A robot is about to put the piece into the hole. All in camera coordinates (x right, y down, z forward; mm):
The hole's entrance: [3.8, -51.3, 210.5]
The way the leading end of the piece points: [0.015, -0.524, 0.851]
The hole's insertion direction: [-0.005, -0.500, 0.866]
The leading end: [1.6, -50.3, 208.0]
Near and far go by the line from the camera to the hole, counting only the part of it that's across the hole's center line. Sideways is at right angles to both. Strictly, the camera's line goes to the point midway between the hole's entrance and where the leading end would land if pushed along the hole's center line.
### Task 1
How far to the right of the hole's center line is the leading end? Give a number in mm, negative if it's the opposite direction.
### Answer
-2.3

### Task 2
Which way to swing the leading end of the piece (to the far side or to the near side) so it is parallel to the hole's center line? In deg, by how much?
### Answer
2 deg to the far side

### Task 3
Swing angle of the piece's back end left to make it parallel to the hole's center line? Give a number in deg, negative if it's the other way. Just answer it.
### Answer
-1
